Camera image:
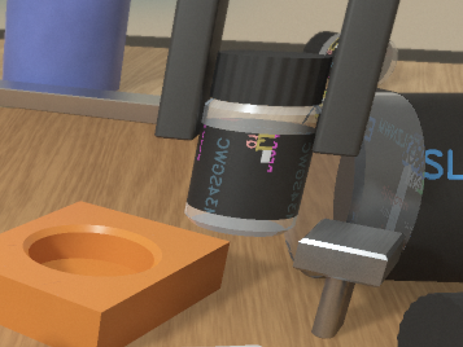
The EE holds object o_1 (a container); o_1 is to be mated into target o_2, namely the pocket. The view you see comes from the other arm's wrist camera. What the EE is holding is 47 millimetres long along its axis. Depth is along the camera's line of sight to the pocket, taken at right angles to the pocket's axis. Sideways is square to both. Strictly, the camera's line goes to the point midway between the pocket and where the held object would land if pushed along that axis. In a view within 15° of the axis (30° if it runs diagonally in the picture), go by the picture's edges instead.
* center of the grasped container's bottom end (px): (237, 224)
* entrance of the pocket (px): (90, 248)
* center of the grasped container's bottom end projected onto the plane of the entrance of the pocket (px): (227, 268)
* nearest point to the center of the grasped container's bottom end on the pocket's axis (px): (96, 206)

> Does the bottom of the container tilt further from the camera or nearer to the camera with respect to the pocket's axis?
nearer

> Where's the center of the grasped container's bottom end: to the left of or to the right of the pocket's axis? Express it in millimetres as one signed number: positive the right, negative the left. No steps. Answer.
40.3

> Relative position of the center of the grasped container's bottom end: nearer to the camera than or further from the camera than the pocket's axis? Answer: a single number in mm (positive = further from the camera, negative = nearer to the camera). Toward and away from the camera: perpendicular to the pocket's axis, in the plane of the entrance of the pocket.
-4.0

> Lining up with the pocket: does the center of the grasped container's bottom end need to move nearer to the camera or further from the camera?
further
